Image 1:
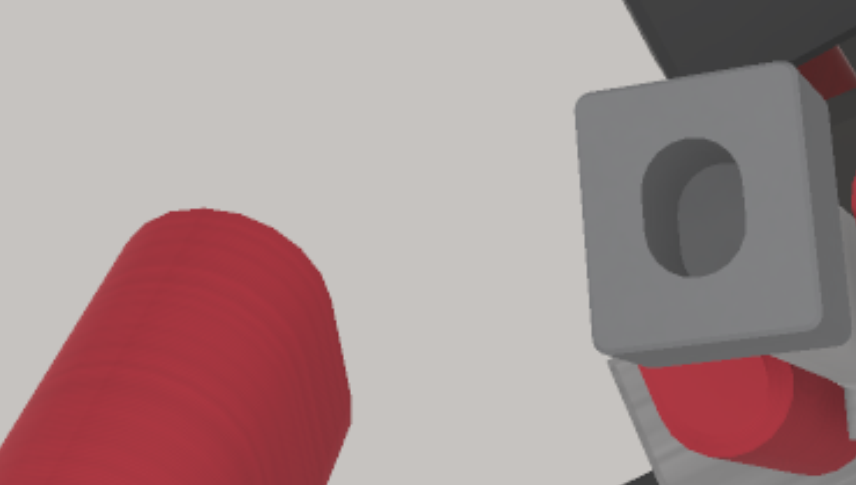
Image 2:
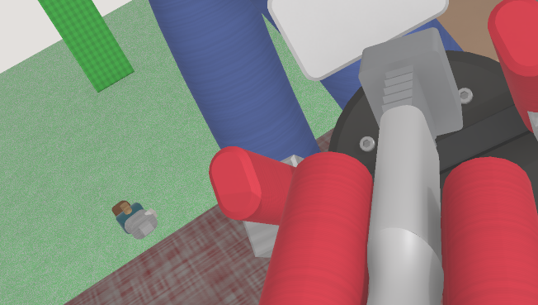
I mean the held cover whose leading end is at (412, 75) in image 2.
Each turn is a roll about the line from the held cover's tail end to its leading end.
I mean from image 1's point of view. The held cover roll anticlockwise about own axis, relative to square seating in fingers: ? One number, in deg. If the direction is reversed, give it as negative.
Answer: -19
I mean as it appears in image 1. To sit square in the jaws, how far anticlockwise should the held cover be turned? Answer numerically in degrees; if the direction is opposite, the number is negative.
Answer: 19
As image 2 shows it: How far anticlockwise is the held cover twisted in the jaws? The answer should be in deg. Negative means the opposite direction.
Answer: 19
